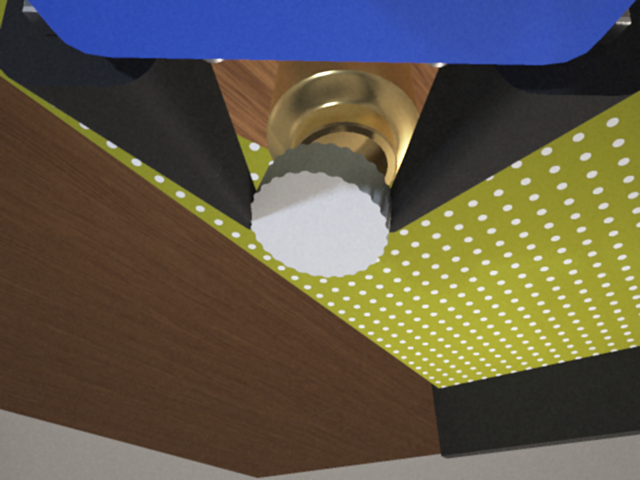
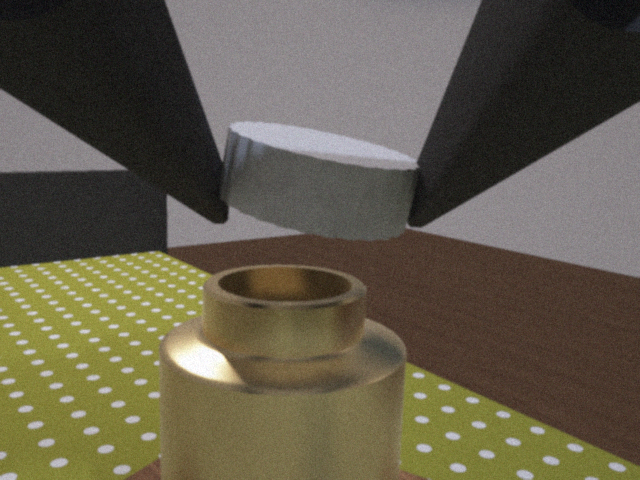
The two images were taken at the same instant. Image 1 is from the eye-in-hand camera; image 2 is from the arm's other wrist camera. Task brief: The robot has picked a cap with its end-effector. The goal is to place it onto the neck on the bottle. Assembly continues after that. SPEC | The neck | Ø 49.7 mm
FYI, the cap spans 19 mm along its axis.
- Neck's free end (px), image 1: (343, 168)
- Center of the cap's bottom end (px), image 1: (326, 199)
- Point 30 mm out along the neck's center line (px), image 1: (343, 216)
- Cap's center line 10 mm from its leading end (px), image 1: (321, 215)
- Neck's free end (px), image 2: (285, 282)
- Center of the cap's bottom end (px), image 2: (312, 207)
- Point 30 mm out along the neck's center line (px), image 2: (287, 184)
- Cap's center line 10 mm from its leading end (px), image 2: (319, 174)
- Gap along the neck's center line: 0.0237 m
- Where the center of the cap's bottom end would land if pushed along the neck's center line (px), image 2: (309, 286)
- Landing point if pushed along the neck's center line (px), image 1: (327, 162)

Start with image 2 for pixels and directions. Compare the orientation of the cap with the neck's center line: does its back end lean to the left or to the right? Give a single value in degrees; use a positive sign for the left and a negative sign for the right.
-10

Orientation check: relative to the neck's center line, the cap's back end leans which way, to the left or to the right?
Right

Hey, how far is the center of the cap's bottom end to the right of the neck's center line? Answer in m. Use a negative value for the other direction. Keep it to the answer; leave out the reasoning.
+0.0074

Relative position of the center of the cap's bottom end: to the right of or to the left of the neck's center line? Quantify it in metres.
Right, 0.0074 m

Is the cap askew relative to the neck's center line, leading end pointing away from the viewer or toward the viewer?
Away

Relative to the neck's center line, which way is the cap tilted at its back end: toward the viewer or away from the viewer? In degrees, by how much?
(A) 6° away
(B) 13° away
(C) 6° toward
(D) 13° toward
C

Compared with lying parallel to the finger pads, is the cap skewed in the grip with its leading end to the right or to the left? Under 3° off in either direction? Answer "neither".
Left

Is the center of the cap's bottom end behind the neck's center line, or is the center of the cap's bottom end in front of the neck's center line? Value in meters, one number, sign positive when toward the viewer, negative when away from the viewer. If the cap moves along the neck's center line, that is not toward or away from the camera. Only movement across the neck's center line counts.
+0.0034

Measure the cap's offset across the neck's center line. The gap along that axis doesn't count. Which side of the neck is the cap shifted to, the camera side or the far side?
The camera side, 3.4 mm.

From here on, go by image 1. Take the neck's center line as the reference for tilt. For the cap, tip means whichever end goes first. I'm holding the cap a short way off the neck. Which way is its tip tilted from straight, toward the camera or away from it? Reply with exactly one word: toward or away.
away

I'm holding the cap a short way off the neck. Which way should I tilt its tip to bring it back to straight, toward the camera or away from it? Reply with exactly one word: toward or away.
toward
